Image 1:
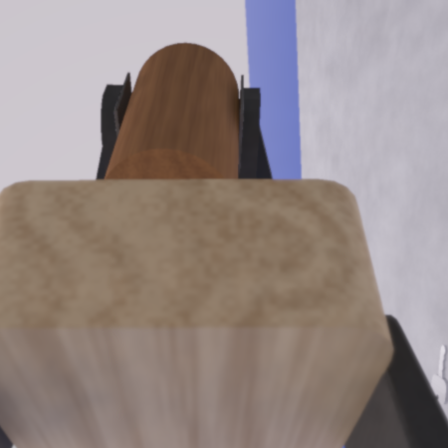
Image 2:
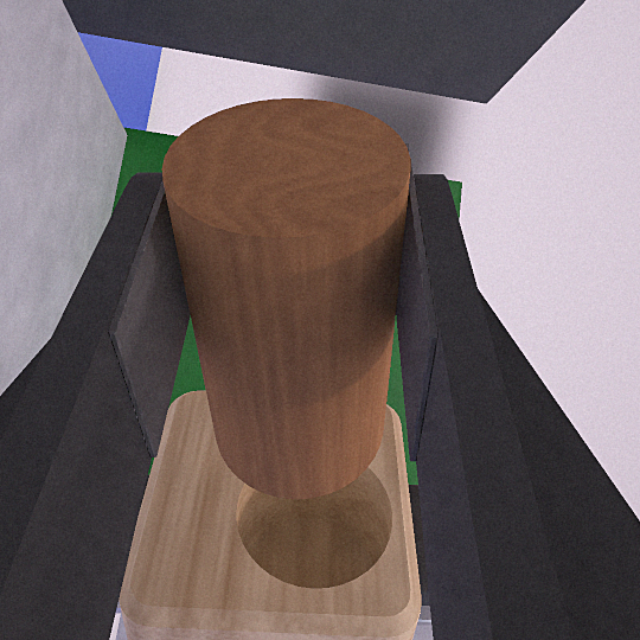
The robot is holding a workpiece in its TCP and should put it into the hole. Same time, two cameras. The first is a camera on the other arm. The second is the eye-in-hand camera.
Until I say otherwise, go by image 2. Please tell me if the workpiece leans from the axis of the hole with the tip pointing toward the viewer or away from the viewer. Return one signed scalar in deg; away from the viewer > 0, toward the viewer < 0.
8
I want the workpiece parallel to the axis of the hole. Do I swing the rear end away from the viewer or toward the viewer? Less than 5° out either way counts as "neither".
Away
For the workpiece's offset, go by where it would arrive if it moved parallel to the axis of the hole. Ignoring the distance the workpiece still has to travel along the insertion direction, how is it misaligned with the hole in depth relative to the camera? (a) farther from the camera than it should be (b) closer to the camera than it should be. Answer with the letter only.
a
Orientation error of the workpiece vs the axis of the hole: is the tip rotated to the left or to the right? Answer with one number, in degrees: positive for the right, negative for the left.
3
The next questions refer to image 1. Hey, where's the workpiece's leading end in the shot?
(167, 213)
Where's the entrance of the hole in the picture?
(143, 308)
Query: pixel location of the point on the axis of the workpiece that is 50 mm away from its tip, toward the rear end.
(186, 101)
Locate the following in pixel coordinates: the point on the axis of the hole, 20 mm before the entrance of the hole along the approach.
(148, 228)
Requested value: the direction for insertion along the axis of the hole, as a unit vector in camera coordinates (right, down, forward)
[0.00, 0.84, -0.54]
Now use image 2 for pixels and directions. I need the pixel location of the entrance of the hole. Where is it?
(314, 509)
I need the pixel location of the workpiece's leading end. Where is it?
(299, 418)
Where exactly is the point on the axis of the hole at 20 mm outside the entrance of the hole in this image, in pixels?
(321, 436)
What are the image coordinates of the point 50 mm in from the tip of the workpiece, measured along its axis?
(287, 161)
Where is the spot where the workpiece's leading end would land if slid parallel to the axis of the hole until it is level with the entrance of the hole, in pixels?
(294, 505)
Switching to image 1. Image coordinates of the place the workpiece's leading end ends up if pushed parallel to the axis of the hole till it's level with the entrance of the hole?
(164, 306)
